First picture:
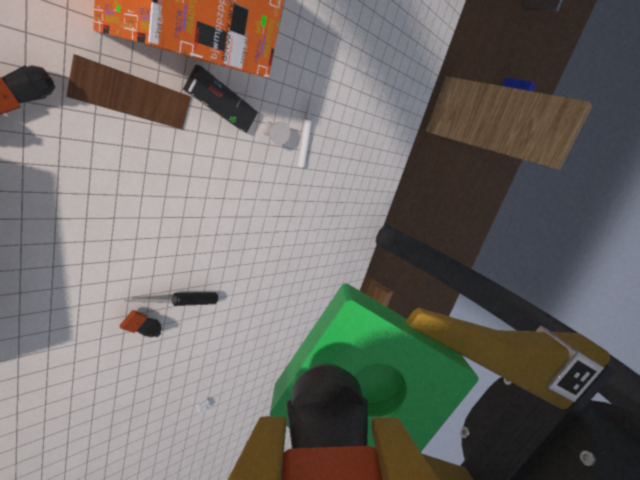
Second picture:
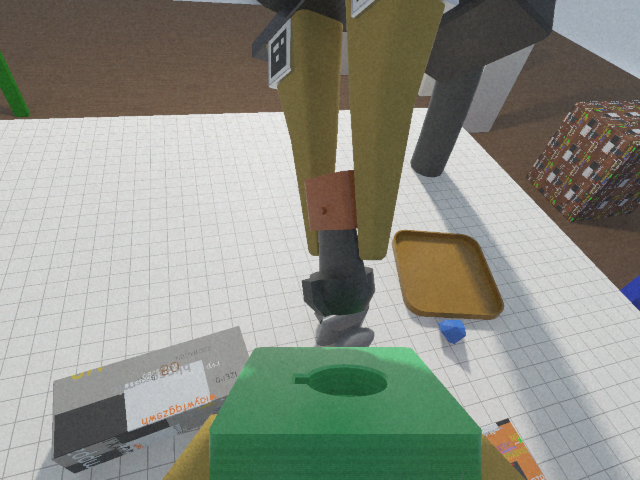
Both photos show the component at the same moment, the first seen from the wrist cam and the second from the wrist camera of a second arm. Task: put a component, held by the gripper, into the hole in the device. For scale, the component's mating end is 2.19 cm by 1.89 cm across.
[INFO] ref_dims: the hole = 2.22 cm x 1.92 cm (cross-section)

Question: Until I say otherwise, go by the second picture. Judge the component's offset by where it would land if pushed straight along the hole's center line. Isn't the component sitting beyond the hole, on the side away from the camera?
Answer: Yes

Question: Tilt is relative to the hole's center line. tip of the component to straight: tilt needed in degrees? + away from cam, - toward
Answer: -5°

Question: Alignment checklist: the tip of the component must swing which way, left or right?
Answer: left

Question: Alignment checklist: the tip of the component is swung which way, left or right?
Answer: right
